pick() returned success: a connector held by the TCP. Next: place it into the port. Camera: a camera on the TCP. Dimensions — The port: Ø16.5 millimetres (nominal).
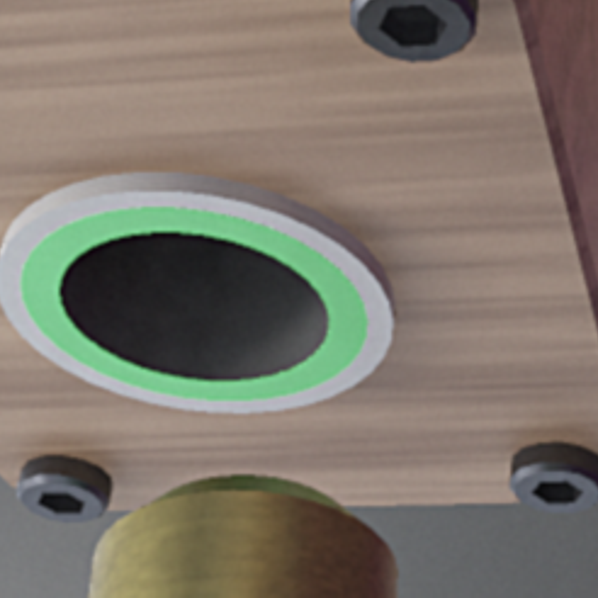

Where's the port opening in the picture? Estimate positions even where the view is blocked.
(194, 309)
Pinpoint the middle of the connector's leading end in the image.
(249, 529)
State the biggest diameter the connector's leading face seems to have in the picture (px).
208 px
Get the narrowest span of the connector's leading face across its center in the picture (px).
106 px
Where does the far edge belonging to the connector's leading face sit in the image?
(239, 580)
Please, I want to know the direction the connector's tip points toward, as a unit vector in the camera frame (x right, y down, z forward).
[0.00, -0.72, 0.70]
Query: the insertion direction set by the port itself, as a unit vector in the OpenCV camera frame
[0.08, -0.75, 0.66]
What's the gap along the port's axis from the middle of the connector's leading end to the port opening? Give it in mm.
16.8 mm
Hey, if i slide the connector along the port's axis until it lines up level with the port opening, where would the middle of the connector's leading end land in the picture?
(290, 266)
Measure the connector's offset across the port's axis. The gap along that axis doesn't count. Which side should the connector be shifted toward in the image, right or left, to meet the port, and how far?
Left, 5.2 mm
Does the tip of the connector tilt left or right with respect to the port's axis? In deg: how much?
left, 4.0 degrees
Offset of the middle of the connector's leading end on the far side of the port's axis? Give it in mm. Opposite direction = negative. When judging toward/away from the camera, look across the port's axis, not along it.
-6.3
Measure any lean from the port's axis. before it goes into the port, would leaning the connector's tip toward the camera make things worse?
no
